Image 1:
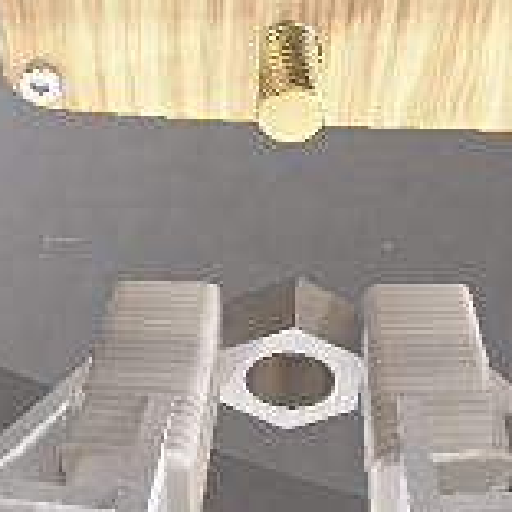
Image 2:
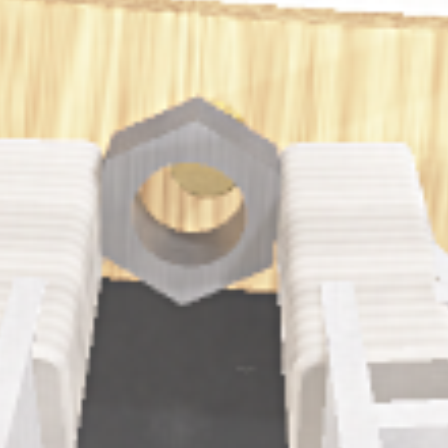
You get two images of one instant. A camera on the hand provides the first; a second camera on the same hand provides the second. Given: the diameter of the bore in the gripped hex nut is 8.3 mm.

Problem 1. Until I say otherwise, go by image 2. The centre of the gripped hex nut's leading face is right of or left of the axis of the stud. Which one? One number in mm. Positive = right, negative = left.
0
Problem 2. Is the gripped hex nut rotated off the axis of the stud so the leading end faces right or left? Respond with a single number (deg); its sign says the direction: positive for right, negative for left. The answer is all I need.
-1
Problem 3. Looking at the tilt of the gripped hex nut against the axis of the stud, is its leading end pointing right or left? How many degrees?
1° left
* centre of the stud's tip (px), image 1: (290,117)
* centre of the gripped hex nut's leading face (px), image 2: (191,183)
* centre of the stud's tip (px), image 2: (207,161)
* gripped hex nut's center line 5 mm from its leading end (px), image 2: (189,206)
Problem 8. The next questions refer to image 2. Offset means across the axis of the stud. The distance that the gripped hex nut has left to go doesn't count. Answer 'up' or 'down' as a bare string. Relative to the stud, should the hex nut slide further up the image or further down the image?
down
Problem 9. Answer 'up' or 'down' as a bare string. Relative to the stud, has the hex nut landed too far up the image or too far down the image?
up
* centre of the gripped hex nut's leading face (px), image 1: (292,328)
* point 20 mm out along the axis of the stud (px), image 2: (197,215)
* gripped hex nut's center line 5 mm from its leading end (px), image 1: (290,367)
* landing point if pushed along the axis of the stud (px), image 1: (291,146)
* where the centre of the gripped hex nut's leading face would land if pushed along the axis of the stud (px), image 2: (206,118)
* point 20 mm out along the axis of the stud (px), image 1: (289,249)
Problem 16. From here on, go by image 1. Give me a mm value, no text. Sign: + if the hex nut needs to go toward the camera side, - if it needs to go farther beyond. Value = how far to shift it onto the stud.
4
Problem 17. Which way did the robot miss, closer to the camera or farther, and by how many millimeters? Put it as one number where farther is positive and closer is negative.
+4 mm
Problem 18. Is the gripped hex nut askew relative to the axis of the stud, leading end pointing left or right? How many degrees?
2° right
